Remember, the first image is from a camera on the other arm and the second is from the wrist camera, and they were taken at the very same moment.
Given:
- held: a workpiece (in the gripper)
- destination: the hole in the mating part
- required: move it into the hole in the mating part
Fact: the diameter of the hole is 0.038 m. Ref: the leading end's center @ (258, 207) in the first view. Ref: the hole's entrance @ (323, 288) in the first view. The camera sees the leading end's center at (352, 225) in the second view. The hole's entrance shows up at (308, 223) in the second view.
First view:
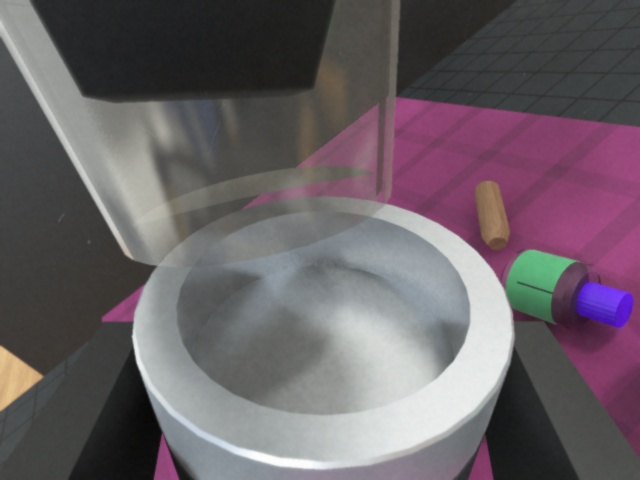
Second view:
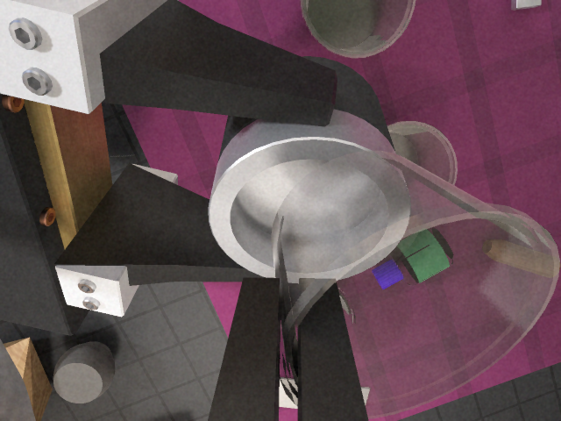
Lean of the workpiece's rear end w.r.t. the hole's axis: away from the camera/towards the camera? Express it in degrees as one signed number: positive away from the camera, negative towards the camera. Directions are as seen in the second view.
-5

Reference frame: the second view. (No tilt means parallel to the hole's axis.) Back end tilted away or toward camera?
toward

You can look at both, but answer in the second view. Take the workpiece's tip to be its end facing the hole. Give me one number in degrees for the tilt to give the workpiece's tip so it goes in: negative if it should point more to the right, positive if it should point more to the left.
-17°

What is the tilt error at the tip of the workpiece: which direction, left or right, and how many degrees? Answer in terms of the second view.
Left, 17°

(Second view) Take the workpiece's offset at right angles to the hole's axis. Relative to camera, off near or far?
Near

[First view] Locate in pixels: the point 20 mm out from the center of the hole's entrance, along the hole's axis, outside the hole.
(323, 149)

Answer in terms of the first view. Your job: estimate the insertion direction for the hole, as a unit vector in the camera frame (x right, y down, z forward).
[0.00, 0.81, 0.59]

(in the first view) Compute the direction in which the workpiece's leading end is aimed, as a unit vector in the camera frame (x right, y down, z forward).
[0.17, 0.92, 0.37]

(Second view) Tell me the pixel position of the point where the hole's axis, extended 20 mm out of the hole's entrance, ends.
(312, 292)

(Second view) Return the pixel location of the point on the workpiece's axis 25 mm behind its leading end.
(410, 315)

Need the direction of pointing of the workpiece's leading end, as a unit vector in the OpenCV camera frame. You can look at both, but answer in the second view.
[-0.26, -0.56, 0.78]

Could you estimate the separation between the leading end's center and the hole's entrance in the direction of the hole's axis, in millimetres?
8 mm

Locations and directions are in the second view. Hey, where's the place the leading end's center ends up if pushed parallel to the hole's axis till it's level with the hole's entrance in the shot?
(348, 200)

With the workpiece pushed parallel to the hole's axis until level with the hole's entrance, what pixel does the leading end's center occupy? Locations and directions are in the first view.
(263, 254)
